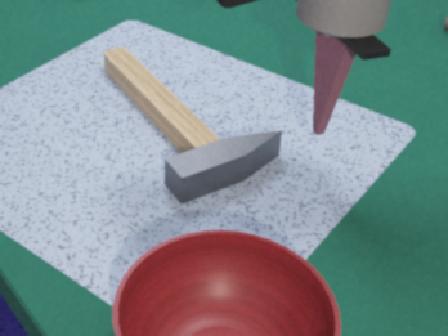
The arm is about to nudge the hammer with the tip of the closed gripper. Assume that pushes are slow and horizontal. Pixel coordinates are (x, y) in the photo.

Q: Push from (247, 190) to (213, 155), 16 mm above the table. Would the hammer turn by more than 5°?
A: No.
